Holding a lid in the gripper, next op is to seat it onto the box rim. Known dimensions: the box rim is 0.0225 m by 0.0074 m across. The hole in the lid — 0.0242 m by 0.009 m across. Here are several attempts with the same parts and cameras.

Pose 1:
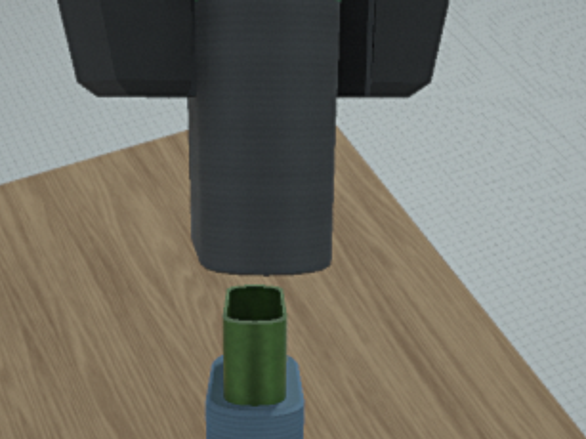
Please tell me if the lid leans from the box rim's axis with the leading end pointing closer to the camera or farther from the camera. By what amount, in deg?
0°
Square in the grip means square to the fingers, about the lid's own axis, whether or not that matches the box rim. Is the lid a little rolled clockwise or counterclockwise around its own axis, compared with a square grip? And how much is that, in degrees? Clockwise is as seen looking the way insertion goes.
Clockwise, 18°
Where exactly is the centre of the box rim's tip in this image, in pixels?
(254, 302)

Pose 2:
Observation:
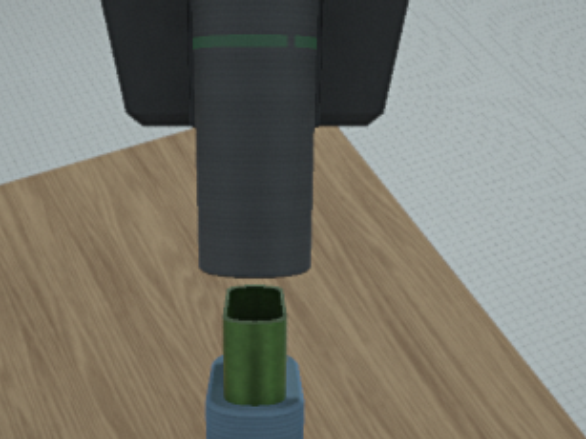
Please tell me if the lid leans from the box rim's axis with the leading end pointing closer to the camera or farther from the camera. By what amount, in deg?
0°
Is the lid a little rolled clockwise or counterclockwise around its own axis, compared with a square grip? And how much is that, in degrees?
0°
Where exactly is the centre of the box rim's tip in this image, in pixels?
(254, 302)

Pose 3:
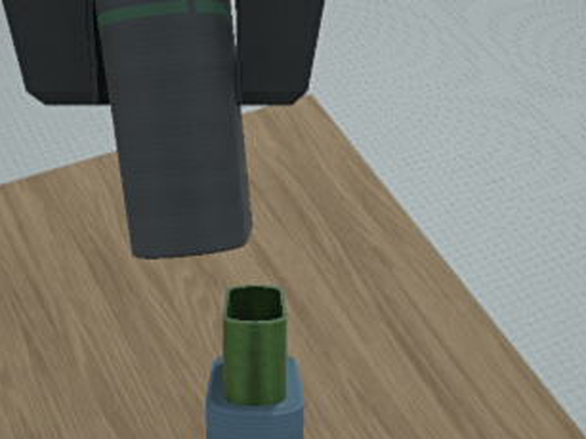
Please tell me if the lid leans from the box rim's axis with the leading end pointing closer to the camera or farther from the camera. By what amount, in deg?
Closer, 2°
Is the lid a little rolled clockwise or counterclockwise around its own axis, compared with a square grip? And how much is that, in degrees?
Clockwise, 2°
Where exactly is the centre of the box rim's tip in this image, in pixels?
(254, 302)

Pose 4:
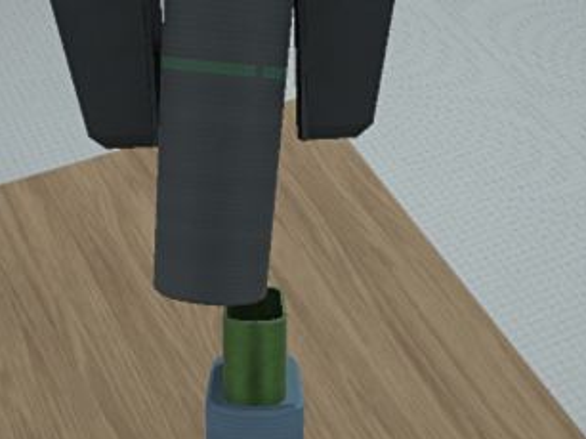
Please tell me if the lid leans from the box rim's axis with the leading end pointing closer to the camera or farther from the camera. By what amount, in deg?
Farther, 3°
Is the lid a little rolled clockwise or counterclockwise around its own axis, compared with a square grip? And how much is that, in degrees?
0°
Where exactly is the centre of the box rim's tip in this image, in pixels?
(254, 302)

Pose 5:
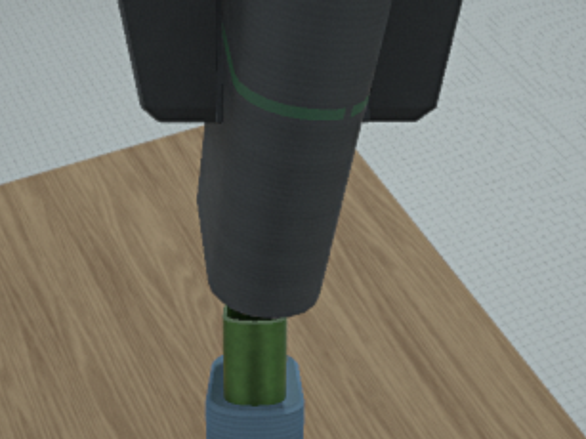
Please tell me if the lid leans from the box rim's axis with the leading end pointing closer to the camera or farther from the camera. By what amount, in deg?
Farther, 25°
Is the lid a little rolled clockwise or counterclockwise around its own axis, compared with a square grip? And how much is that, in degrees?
Clockwise, 1°
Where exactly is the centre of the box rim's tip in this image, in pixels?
(254, 302)

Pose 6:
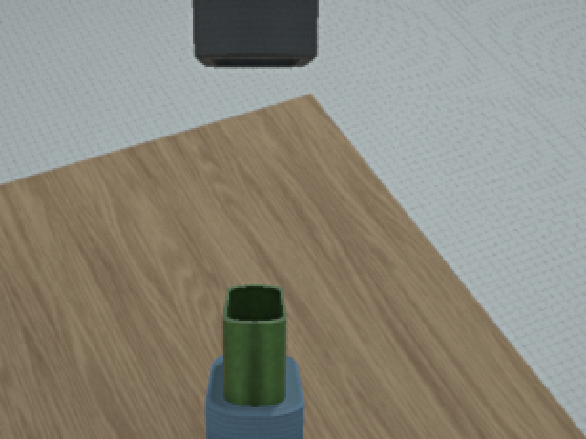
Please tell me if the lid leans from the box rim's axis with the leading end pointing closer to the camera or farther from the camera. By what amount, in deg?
0°
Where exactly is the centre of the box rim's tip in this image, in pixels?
(254, 302)

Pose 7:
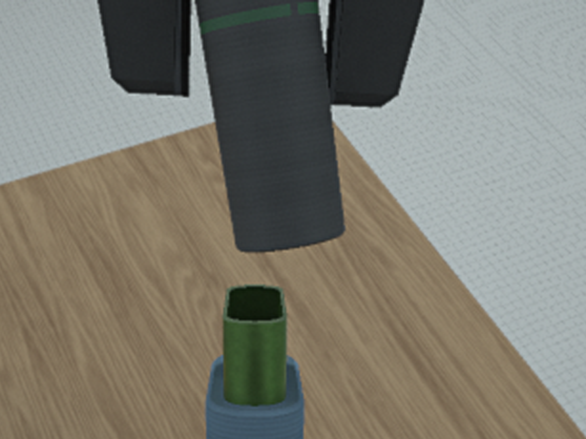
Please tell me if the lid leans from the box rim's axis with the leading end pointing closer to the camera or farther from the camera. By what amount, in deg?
0°
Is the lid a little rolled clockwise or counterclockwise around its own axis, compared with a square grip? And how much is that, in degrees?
0°
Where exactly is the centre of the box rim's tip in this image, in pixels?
(254, 302)

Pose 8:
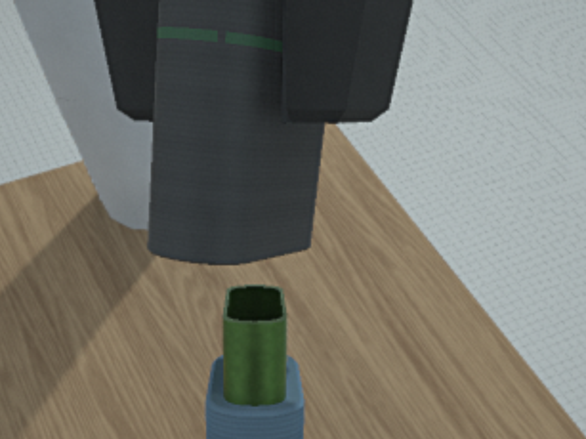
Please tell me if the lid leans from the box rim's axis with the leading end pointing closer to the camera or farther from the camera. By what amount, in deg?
0°
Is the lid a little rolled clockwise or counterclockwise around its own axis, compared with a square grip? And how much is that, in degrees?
0°
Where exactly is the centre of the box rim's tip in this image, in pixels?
(254, 302)
